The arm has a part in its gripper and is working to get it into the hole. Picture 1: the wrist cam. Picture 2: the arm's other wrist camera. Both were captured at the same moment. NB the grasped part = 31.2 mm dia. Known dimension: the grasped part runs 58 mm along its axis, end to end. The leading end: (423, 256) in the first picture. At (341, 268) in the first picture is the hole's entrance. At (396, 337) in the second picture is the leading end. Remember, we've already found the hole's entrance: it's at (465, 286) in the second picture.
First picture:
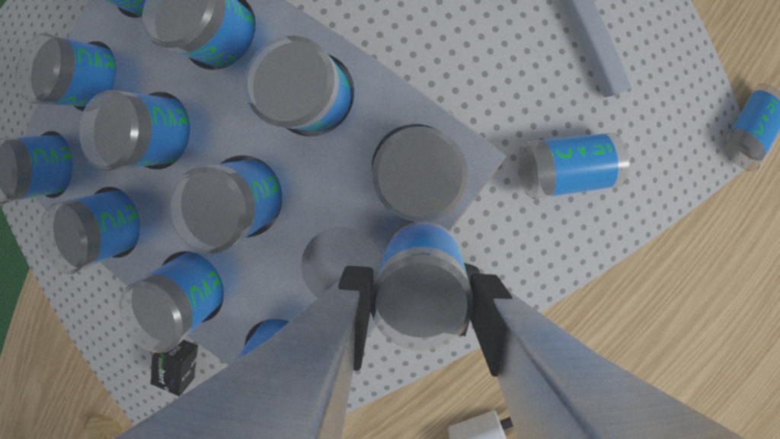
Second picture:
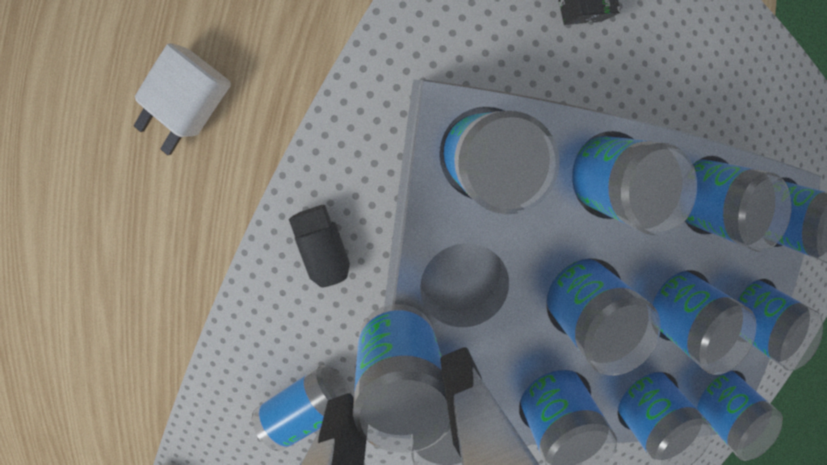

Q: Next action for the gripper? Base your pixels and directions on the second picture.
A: Swing the part's back end 3° left, pivoting on its leading end. Shift the part 30.7 mm right and 17.6 mm toward the camera. Then push it straight in.
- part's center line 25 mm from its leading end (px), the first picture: (422, 273)
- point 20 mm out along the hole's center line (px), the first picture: (335, 283)
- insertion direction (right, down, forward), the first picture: [0.02, -0.18, 0.98]
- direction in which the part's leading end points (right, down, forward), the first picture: [0.08, -0.18, 0.98]
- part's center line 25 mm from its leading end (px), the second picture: (399, 366)
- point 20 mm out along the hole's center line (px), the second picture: (472, 306)
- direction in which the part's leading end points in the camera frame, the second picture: [-0.08, -0.21, 0.97]
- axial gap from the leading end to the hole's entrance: 1.0 mm
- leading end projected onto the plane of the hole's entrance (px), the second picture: (396, 336)
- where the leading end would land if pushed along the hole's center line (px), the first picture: (422, 255)
